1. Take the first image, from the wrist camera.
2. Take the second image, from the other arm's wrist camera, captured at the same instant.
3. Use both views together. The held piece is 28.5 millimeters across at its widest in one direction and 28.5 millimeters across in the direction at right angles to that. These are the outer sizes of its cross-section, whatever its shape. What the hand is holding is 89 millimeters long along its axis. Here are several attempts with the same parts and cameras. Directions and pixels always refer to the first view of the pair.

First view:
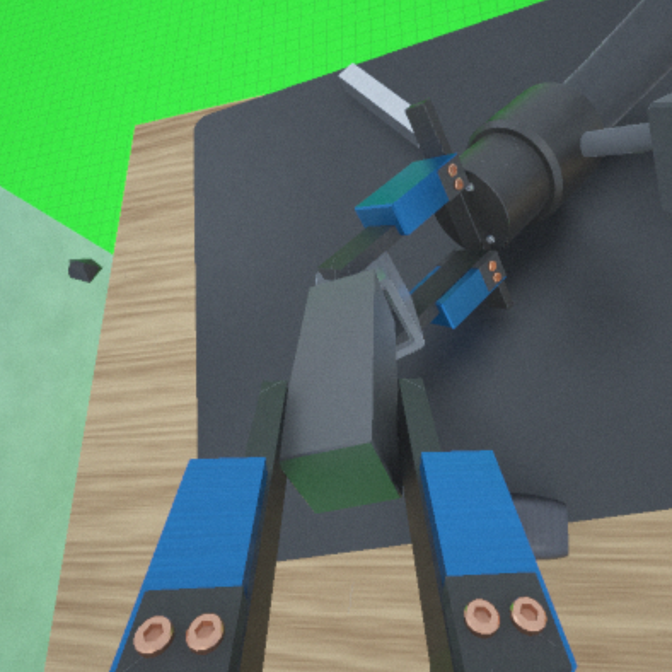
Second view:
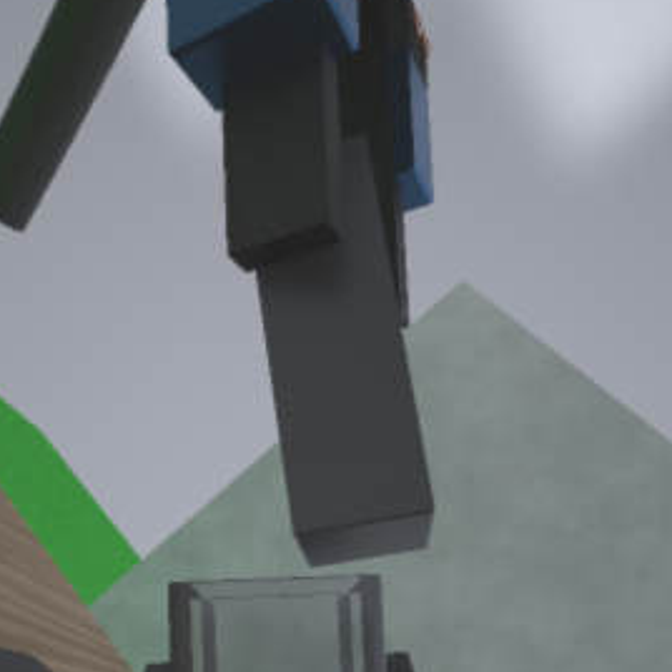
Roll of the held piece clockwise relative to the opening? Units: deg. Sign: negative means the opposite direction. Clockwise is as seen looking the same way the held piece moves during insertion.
+9
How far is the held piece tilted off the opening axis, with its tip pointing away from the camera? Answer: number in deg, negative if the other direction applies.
-8
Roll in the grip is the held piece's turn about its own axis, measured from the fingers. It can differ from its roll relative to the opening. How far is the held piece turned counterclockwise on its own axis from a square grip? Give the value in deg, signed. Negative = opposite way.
+20
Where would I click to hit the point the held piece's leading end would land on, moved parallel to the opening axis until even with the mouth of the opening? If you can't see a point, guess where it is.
(353, 295)
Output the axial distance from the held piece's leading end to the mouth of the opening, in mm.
9 mm

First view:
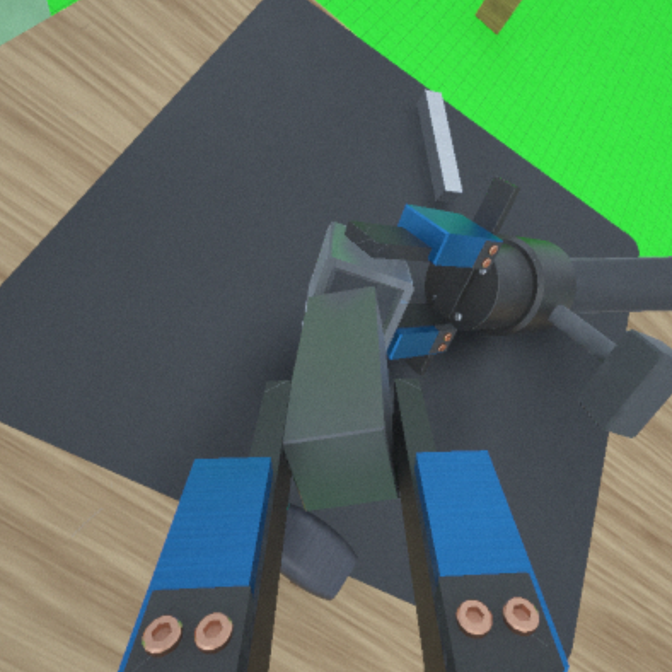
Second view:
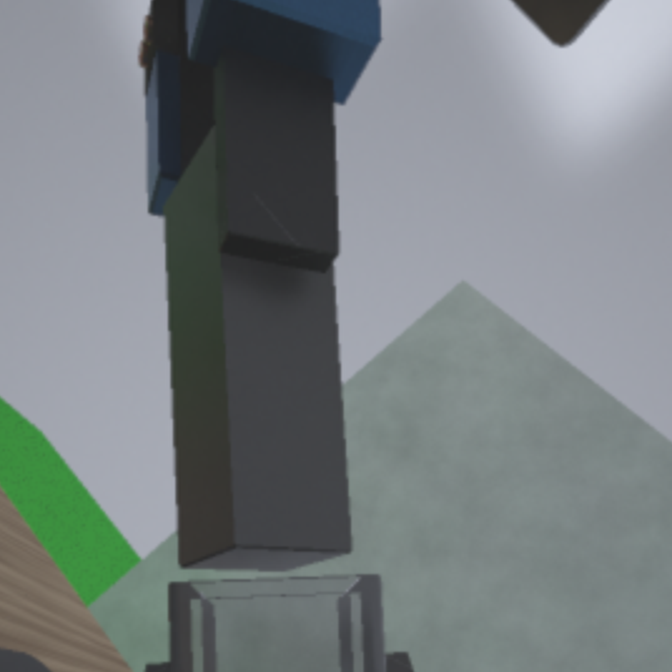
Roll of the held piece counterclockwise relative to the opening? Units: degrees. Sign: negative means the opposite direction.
+30
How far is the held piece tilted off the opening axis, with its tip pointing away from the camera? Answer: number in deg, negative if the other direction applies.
-1
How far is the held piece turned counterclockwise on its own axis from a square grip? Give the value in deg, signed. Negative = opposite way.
+11
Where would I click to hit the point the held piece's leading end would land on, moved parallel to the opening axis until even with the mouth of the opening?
(348, 312)
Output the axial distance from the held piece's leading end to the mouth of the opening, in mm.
6 mm

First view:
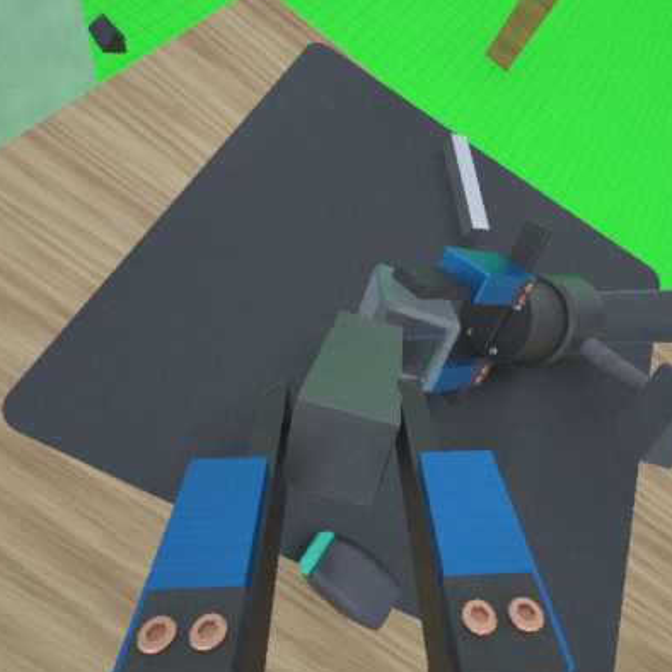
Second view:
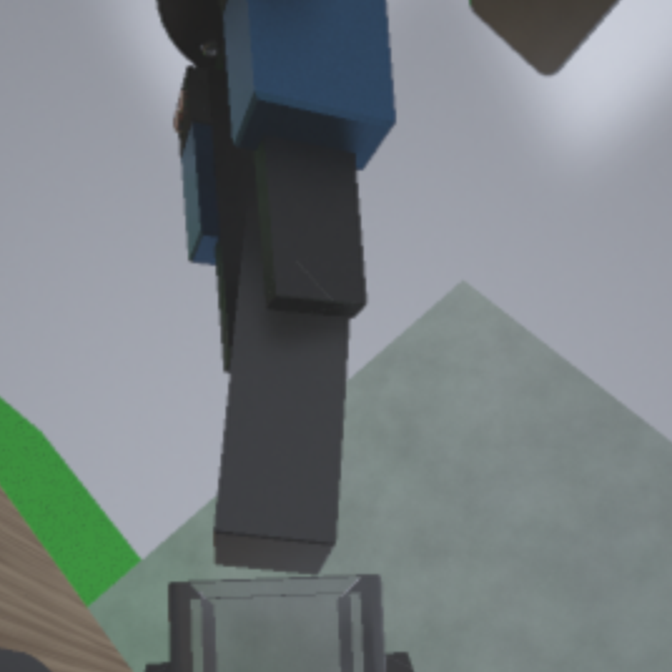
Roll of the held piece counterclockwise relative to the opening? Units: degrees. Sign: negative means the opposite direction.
+5
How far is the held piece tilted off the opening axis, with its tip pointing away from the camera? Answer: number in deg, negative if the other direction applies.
+10
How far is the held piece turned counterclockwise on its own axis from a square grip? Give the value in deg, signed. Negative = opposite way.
-15
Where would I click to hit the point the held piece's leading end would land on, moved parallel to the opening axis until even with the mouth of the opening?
(363, 337)
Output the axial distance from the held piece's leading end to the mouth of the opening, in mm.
10 mm

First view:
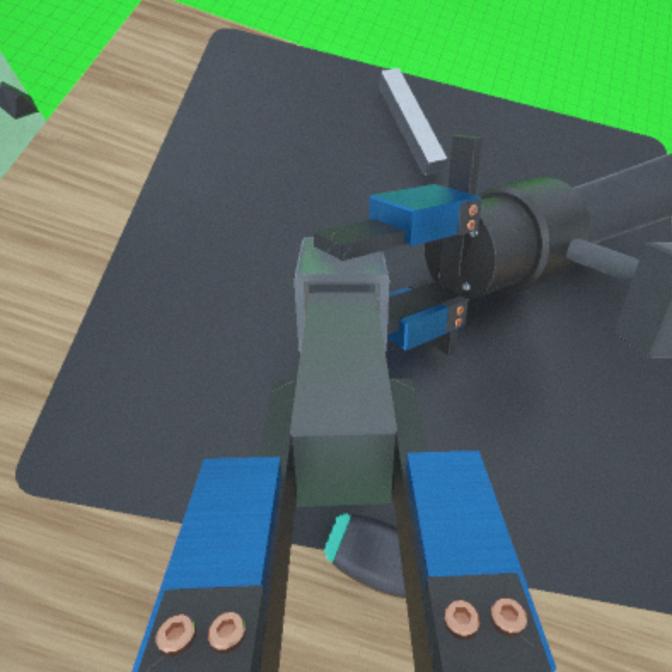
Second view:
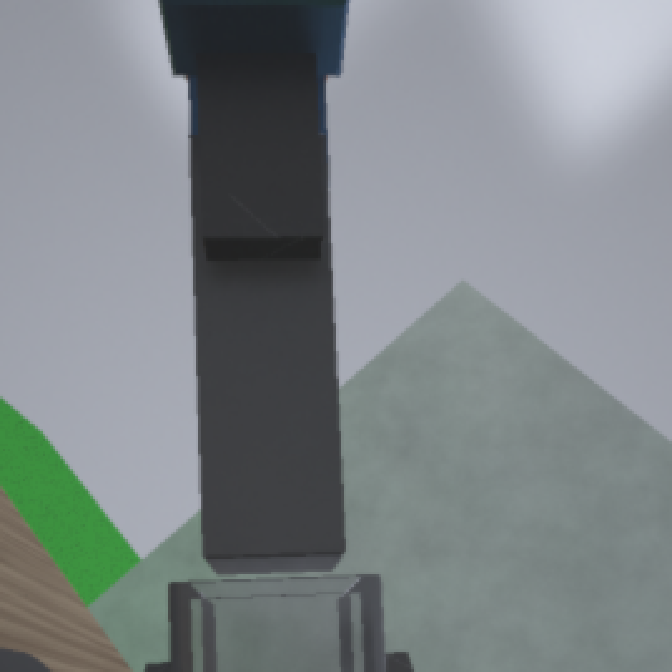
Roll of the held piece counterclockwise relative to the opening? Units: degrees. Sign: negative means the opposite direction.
0
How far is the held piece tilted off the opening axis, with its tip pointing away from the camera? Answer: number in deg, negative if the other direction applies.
0
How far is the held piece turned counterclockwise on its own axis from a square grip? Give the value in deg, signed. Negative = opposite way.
0
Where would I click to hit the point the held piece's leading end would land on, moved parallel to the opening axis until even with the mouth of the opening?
(342, 316)
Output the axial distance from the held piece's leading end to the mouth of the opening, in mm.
5 mm
